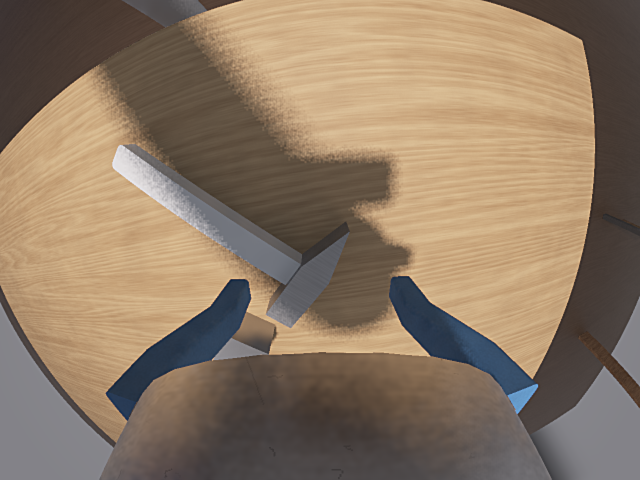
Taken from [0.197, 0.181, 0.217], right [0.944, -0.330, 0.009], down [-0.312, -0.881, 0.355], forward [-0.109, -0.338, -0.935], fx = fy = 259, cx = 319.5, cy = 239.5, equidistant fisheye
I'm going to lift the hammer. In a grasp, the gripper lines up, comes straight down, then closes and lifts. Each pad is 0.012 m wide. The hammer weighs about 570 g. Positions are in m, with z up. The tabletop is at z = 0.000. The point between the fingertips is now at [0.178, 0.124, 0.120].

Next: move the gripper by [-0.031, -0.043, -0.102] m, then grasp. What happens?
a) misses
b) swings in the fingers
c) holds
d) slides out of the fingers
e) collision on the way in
c
